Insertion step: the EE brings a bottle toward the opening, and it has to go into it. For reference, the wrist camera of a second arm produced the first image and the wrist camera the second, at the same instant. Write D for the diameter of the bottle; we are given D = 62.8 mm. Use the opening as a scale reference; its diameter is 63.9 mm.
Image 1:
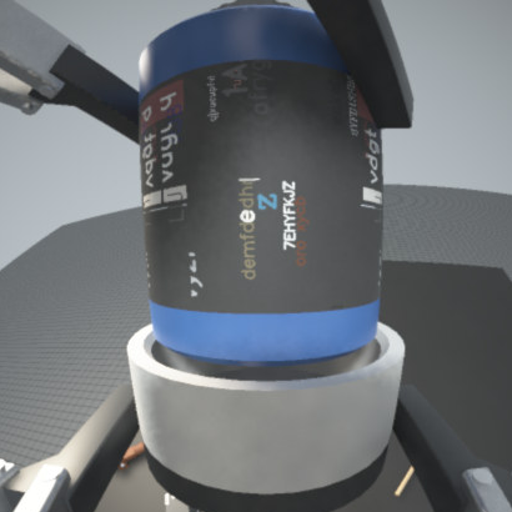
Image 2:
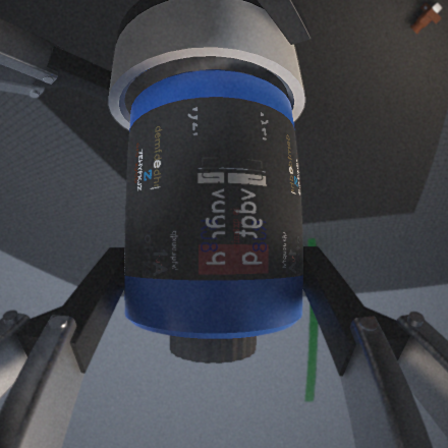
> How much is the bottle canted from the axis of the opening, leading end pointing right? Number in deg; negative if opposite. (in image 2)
0.0
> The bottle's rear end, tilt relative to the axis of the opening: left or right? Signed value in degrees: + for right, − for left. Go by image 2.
0.0
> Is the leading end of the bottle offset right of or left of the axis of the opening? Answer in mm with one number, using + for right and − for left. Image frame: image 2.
1.7
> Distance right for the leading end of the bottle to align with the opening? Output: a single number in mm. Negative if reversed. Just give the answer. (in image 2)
-1.7
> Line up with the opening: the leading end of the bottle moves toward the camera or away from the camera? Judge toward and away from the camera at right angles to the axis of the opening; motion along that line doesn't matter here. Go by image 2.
Toward
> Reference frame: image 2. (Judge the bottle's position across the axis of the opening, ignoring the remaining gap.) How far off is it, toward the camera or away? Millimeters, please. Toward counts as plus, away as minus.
-1.9 mm
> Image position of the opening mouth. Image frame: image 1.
(265, 331)
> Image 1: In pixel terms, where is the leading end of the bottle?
(264, 328)
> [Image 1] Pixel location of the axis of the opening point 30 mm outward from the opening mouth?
(264, 222)
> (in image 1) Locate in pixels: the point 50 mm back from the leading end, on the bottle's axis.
(261, 150)
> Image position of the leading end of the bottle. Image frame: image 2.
(211, 113)
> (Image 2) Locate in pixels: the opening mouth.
(206, 110)
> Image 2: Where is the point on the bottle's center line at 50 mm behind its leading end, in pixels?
(213, 239)
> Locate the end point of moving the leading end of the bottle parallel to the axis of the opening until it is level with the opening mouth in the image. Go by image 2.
(211, 112)
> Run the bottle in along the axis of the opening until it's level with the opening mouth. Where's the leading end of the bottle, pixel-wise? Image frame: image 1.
(264, 329)
